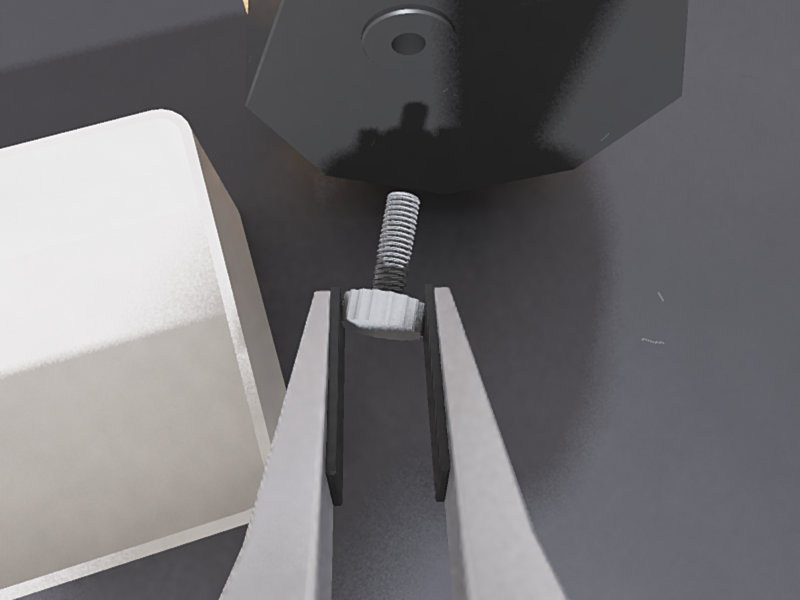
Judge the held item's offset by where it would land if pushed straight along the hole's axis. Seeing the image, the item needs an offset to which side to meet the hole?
The right
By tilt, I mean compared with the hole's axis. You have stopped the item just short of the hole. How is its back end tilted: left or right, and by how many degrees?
Left, 11.3°
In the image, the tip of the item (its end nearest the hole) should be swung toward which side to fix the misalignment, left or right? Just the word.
left
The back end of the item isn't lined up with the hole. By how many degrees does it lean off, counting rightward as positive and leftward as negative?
-11.3°
